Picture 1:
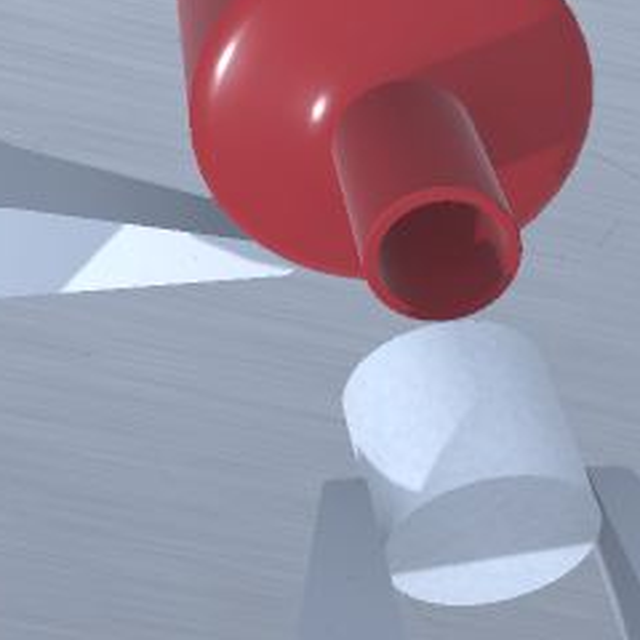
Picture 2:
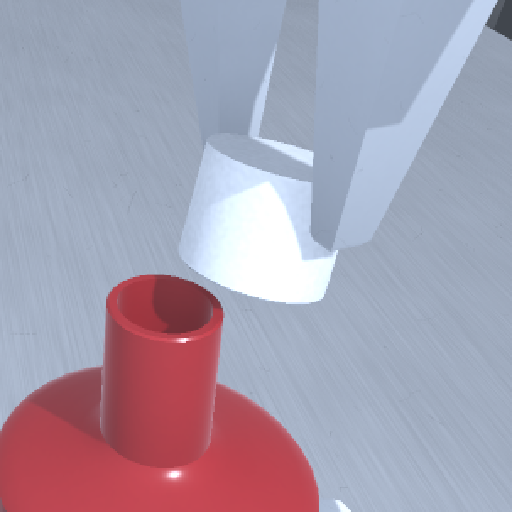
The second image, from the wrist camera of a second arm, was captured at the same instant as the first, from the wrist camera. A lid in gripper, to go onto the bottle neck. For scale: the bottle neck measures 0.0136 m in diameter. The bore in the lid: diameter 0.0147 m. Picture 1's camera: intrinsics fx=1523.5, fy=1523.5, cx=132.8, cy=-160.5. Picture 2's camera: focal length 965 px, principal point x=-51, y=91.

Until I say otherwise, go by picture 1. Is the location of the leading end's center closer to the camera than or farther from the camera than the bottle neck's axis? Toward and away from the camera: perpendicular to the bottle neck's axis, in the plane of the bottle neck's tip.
Farther
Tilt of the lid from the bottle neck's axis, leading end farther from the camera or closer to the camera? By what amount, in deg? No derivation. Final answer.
15° closer
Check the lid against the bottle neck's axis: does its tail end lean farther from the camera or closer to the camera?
Farther
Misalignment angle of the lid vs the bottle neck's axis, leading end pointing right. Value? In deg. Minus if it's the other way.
0
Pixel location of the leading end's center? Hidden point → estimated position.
x=442, y=384
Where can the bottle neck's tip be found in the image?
x=442, y=257
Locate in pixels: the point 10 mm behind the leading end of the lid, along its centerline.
x=475, y=490
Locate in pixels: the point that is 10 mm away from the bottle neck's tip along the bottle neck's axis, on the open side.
x=469, y=333
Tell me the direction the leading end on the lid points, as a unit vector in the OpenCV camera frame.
[-0.10, -0.55, 0.83]
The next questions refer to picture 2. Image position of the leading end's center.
x=249, y=271
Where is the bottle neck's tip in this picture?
x=164, y=304
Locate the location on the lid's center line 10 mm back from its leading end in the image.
x=271, y=193
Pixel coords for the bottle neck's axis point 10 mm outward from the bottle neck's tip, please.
x=170, y=230
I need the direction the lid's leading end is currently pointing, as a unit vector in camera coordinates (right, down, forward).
[-0.19, 0.96, 0.23]
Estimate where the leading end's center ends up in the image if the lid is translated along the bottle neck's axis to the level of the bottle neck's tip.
x=247, y=287
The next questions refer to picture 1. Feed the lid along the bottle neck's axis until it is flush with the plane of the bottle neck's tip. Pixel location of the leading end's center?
x=436, y=366
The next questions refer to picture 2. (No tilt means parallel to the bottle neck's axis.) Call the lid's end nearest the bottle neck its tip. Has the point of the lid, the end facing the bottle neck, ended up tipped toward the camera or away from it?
Toward the camera
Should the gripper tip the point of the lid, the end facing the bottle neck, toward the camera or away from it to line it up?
Away from it
